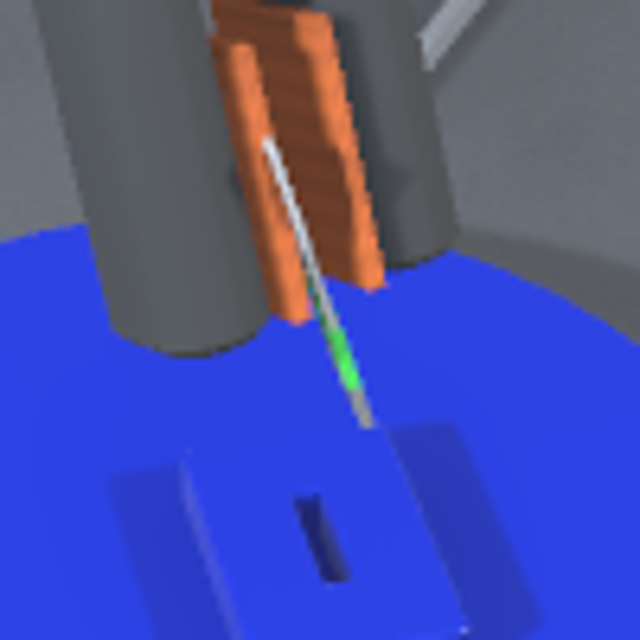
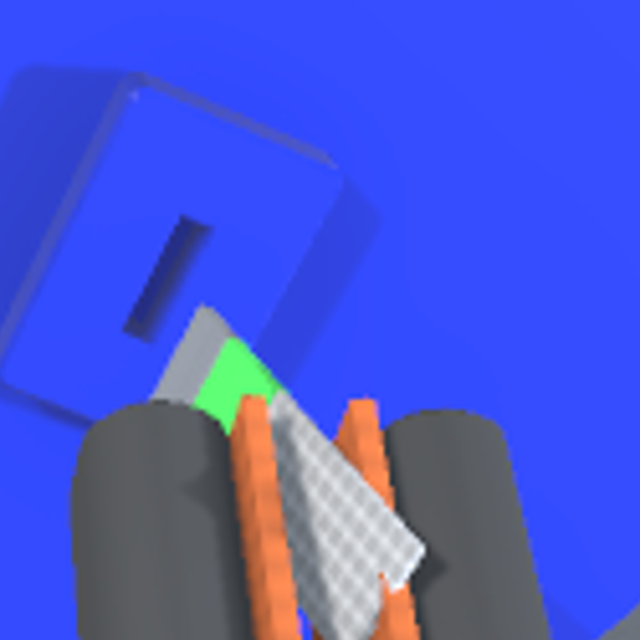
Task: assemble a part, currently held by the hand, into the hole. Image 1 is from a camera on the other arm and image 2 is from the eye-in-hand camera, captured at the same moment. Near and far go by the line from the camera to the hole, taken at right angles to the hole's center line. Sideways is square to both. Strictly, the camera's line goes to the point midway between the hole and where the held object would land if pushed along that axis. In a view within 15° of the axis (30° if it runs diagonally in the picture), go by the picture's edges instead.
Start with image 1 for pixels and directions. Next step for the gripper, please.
Swing the part's back end 16.6° right and 5.9° away from the camera, pivoting on its tip. Move the part 1.2 mm left and 0.6 mm towards the camera. Then guide it straight in.

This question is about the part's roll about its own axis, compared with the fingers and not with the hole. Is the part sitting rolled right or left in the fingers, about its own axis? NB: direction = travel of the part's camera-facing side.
Left

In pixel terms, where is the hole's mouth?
(323, 535)

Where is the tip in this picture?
(353, 391)

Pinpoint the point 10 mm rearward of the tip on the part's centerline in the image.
(319, 293)

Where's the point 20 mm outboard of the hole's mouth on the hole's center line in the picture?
(341, 325)

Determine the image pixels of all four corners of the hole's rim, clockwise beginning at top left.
(292, 495), (321, 490), (355, 576), (325, 581)

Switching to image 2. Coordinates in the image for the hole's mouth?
(165, 283)

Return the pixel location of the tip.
(177, 360)

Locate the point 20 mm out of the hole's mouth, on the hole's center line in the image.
(216, 411)

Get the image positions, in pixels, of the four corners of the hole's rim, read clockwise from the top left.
(181, 218), (211, 230), (150, 345), (121, 334)

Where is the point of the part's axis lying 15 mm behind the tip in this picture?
(290, 495)

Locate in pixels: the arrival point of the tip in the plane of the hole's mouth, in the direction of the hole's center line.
(146, 277)

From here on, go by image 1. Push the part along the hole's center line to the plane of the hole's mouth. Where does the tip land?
(341, 531)

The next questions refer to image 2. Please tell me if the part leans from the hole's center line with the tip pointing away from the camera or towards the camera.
Towards

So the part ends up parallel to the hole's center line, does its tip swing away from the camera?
Yes
